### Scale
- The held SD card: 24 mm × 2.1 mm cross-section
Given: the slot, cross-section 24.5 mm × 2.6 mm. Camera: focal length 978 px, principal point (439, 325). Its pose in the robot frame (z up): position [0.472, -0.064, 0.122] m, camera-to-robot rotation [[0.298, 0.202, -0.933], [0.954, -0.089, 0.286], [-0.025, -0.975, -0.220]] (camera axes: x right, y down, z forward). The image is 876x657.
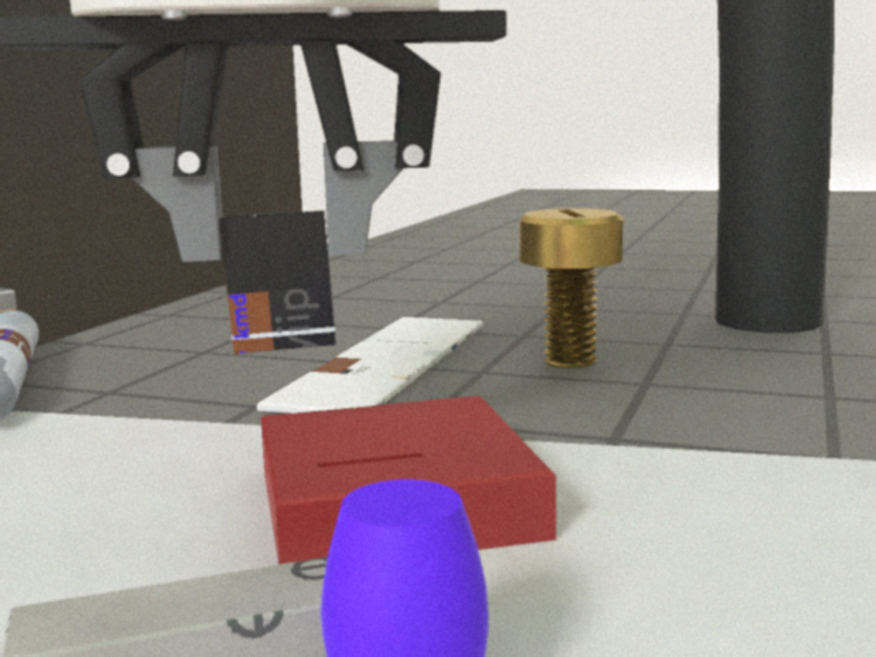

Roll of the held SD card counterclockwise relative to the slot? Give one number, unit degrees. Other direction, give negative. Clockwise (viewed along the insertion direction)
-6.1

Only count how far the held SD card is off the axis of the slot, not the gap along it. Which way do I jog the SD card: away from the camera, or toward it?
toward

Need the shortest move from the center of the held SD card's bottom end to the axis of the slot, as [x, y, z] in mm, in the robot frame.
[15.9, 16.0, 0.0]

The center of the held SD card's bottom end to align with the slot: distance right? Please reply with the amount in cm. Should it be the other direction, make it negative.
1.85

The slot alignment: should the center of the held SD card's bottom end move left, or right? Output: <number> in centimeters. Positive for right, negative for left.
1.85

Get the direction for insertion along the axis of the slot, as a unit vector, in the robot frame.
[0.00, 0.00, -1.00]

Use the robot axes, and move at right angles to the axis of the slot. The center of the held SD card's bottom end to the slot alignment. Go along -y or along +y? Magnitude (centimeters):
+y, 1.60 cm

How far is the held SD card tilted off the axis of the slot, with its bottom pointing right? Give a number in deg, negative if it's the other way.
1.9

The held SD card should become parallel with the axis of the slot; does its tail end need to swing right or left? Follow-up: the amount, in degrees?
Right, 1.9 degrees
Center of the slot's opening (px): (370, 460)
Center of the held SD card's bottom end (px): (285, 348)
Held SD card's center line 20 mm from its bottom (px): (277, 265)
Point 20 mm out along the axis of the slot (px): (367, 377)
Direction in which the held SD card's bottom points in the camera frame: [0.06, 0.98, 0.20]
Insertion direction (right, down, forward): [0.03, 0.98, 0.22]
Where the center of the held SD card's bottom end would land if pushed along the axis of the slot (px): (291, 446)
